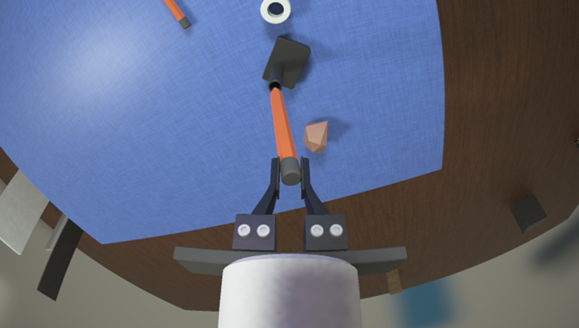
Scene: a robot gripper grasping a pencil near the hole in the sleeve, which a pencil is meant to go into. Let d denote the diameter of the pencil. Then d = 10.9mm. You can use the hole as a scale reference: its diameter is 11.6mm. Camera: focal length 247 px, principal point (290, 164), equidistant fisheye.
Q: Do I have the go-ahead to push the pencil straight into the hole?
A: Not yet. Swing the pencil's back end 6 degrees to the left and 6 degrees away from the viewer, pivoting on its leading end. Move the pencil 2 mm away from the viewer. Then slide it straight in.
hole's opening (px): (275, 86)
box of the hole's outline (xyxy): [269, 81, 280, 91]
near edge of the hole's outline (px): (275, 81)
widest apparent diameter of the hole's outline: 12 px
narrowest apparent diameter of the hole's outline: 10 px
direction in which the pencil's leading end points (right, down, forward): [-0.12, -0.61, 0.79]
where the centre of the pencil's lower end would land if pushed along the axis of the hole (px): (275, 85)
